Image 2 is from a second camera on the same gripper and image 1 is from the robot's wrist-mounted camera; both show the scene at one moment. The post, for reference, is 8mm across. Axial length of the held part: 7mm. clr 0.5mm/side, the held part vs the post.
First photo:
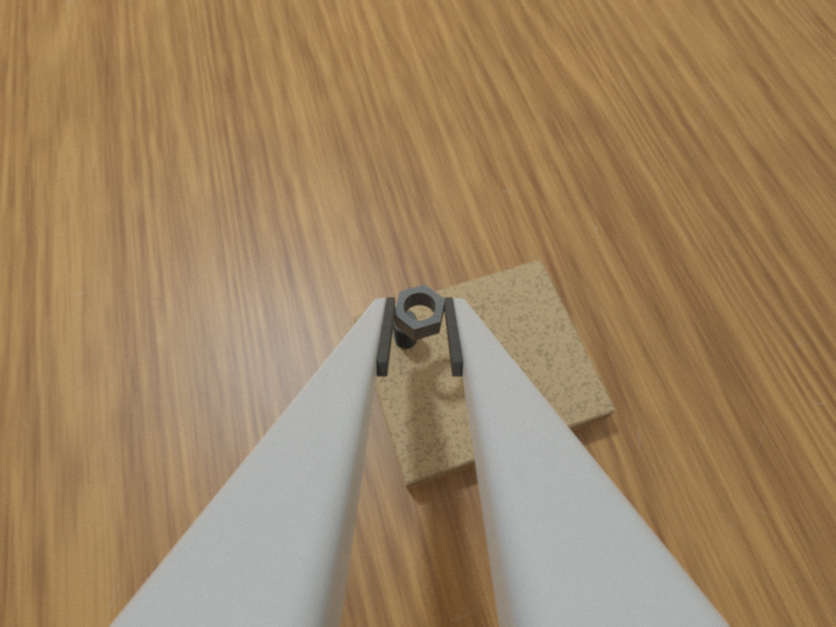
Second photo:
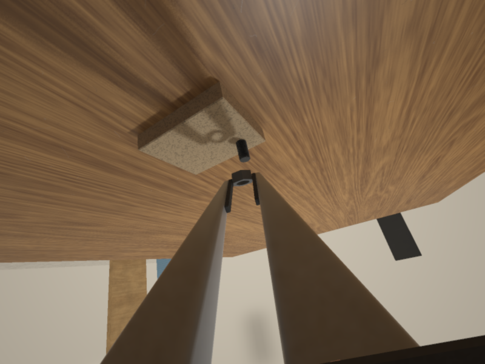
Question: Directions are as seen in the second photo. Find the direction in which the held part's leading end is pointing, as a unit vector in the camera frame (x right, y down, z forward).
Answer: [-0.22, -0.93, 0.29]

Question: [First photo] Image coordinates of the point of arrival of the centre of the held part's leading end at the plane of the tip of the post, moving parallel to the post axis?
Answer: [419, 334]

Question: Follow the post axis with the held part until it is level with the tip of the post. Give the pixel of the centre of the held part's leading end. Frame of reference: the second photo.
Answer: [237, 158]

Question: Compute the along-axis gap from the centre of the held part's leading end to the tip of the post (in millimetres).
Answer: 11.6

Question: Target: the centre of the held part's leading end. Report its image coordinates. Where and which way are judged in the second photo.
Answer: [240, 173]

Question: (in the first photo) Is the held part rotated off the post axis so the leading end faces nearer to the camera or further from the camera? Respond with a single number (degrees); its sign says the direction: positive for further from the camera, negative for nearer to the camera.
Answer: -7

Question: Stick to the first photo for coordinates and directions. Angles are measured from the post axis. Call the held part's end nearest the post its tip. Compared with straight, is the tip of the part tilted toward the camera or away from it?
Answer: The tip is tilted 7° toward the camera.

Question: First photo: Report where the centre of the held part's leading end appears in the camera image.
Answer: [419, 318]

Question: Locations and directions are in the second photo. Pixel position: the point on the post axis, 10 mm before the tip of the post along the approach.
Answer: [247, 172]

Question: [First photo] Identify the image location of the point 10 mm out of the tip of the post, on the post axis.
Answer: [403, 306]

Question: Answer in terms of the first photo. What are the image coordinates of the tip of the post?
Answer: [404, 320]

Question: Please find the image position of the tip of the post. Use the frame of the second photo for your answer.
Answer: [245, 159]

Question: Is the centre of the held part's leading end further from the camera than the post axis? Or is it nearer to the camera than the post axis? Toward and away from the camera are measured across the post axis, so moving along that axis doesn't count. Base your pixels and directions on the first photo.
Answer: Nearer

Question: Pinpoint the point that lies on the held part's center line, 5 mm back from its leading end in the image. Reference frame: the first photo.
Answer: [419, 309]
